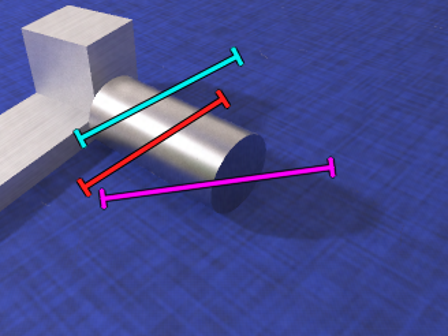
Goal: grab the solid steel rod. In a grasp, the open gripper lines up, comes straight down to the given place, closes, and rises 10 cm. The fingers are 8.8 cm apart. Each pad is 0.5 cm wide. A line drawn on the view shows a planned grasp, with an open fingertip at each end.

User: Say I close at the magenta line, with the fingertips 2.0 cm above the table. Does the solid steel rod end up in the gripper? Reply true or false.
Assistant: false
